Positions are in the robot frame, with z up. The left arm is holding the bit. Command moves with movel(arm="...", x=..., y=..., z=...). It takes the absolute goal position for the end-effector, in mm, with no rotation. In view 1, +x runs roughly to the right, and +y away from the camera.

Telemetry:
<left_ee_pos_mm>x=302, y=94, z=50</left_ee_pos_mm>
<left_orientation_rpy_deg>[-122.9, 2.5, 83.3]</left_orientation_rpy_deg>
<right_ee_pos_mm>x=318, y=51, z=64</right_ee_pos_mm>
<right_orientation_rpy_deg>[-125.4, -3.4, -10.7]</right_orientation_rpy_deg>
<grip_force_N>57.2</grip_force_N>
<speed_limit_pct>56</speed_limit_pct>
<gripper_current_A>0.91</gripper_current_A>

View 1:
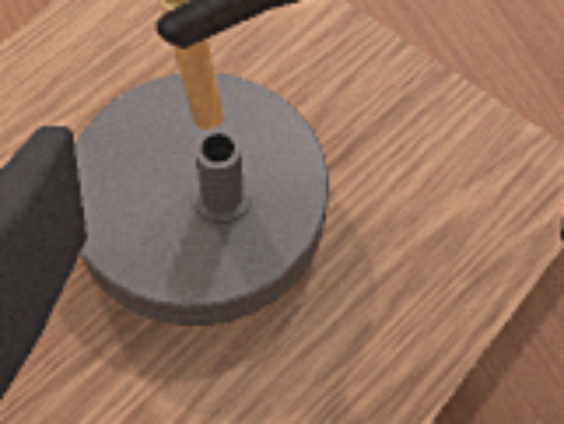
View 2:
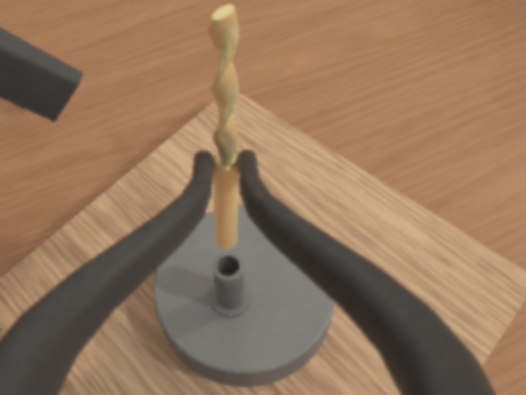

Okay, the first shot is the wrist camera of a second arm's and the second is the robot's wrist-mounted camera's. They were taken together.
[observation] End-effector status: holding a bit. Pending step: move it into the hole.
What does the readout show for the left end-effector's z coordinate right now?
50 mm
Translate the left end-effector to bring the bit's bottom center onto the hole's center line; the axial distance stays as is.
movel(arm="left", x=303, y=94, z=50)
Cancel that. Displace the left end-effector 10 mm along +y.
movel(arm="left", x=302, y=104, z=50)
